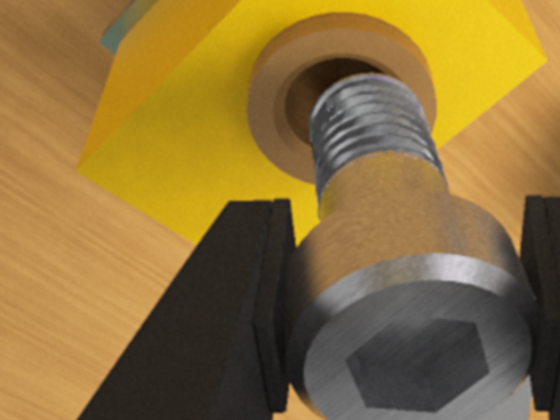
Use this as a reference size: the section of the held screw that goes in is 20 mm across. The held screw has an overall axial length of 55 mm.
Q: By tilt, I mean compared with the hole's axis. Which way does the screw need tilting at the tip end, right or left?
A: Right
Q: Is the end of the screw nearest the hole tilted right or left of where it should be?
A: left
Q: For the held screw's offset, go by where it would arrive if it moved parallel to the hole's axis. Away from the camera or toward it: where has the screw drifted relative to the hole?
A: Toward it
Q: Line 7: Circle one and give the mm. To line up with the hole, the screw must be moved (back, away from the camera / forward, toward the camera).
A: Back, away from the camera, 2.7 mm
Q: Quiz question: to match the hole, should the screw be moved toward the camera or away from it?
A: Away from it
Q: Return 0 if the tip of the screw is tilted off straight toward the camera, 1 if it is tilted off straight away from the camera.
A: 1
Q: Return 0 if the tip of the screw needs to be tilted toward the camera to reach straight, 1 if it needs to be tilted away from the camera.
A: 0
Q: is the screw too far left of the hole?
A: no
